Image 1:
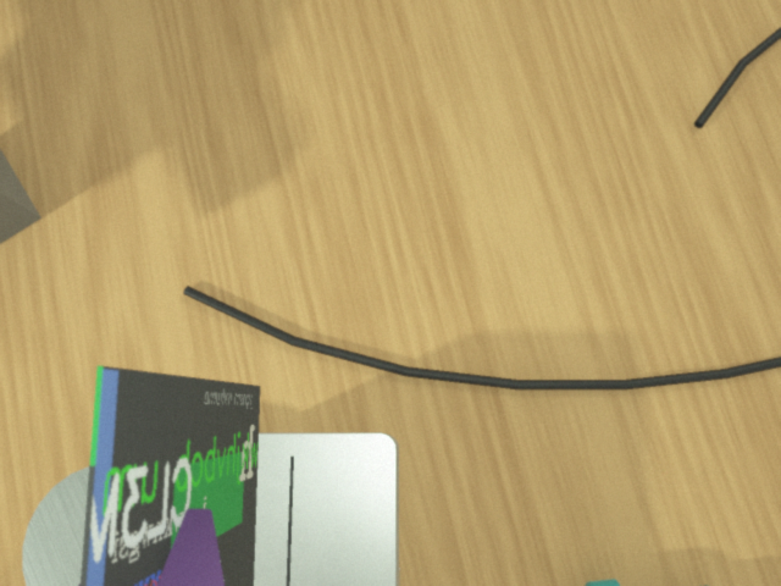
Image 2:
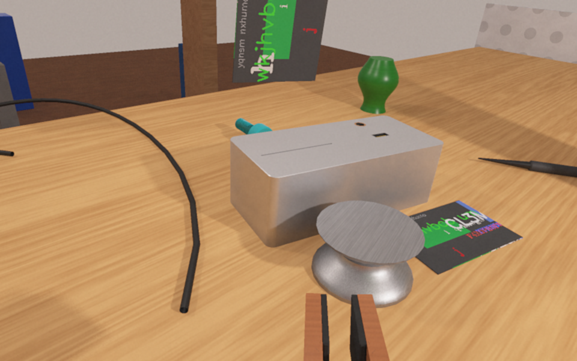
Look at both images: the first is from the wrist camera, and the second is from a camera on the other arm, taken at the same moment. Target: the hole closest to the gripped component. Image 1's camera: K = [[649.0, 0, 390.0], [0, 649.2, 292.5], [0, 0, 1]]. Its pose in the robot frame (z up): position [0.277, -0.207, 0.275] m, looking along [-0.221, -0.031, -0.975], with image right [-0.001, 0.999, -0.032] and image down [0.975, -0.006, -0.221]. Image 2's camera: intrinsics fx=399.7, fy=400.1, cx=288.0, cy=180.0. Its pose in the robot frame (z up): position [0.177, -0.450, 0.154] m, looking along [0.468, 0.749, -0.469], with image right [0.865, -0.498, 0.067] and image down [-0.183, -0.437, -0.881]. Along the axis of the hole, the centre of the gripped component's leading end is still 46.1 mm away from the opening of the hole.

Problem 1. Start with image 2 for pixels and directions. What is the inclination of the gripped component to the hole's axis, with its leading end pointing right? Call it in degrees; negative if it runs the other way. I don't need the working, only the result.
-3

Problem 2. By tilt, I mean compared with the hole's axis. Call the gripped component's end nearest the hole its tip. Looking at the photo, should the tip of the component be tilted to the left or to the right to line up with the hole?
To the right.

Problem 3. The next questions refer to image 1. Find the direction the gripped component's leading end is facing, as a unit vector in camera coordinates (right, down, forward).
[0.07, 0.17, 0.98]

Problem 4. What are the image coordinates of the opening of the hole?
(289, 541)

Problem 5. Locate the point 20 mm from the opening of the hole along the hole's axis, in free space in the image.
(277, 551)

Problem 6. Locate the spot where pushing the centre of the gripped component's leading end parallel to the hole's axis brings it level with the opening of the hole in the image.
(287, 478)

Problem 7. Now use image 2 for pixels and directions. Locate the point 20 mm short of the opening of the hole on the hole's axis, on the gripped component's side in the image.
(300, 120)

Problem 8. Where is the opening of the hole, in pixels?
(298, 149)

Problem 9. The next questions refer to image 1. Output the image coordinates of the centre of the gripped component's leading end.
(255, 488)

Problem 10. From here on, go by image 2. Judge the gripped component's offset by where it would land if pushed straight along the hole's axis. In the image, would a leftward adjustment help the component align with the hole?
No

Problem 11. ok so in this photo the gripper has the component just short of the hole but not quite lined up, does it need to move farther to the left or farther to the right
farther to the right

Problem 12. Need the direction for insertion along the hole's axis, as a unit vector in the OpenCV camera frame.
[-0.07, 0.88, 0.47]

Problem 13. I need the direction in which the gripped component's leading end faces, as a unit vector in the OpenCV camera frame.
[-0.13, 0.87, 0.47]

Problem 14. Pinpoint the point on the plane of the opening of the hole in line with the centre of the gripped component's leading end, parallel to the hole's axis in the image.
(272, 154)

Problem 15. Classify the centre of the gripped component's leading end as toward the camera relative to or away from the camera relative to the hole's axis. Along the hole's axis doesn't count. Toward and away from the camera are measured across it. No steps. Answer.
toward

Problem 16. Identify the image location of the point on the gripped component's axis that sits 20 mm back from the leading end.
(279, 45)

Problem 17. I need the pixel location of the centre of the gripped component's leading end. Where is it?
(275, 81)

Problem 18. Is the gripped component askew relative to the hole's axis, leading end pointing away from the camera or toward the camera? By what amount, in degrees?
0°

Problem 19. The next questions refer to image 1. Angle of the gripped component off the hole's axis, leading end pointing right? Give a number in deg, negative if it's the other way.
+2

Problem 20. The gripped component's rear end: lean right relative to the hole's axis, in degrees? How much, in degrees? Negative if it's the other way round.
-2

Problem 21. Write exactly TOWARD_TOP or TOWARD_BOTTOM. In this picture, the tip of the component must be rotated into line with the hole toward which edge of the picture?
TOWARD_BOTTOM

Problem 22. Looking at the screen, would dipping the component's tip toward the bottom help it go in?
Yes

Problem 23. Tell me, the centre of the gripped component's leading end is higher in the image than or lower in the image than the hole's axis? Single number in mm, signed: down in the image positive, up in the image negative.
-20.0
